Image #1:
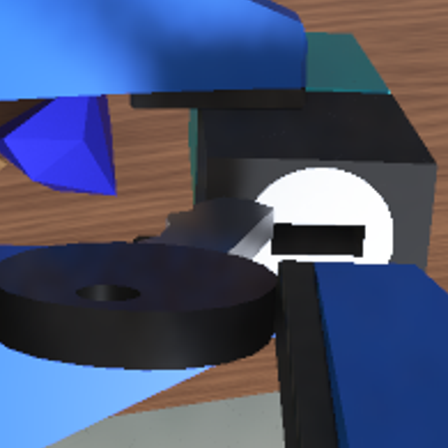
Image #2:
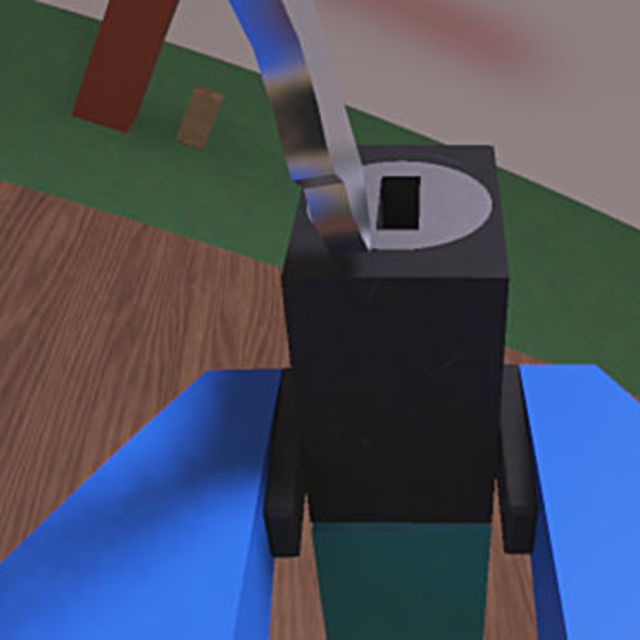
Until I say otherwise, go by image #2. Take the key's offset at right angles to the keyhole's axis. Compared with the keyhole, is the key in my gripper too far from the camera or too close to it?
It's too close to the camera.
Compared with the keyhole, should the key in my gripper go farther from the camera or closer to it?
It should go farther from the camera.
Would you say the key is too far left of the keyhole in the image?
Yes
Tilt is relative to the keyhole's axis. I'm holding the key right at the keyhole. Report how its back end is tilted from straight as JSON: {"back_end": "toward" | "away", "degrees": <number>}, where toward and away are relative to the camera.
{"back_end": "toward", "degrees": 15}
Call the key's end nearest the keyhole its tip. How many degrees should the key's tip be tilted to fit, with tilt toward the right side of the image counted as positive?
-10°
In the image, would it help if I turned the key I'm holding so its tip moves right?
No
